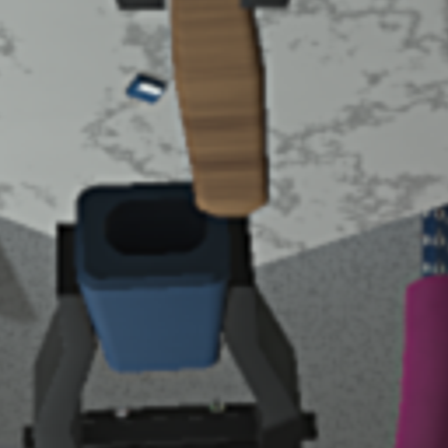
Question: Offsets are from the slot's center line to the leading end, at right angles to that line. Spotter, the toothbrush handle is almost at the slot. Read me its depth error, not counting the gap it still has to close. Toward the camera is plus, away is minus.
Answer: -1.5 mm

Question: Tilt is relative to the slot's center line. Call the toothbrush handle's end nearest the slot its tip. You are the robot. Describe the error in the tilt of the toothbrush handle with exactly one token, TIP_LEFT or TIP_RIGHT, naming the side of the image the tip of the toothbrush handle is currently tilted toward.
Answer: TIP_RIGHT

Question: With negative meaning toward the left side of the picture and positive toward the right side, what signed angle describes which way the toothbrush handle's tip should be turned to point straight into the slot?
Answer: -6°

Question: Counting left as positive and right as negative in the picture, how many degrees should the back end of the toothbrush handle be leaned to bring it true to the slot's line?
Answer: -6°

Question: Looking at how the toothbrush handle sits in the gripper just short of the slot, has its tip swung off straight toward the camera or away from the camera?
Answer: Its tip has swung 4° toward the camera.

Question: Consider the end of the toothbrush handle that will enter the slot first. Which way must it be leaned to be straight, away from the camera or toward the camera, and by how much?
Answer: Away from the camera, 4°

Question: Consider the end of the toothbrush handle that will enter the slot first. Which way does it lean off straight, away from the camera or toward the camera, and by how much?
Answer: Toward the camera, 4°

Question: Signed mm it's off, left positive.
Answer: -16.7 mm

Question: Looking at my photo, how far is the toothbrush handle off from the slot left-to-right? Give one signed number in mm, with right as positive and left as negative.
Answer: +16.7 mm

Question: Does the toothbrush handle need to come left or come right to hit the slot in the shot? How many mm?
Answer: Left, 16.7 mm
